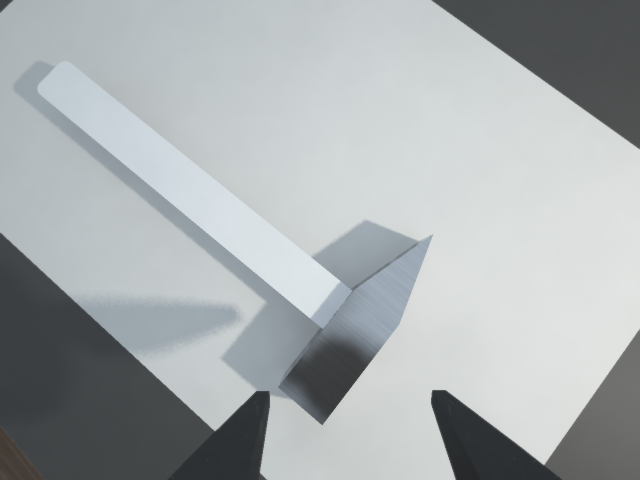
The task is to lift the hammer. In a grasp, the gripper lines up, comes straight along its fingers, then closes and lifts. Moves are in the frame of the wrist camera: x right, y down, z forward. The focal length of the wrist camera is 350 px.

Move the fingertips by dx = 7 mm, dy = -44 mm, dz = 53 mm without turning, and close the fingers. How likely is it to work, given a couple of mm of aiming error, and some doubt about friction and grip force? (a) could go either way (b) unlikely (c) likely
b
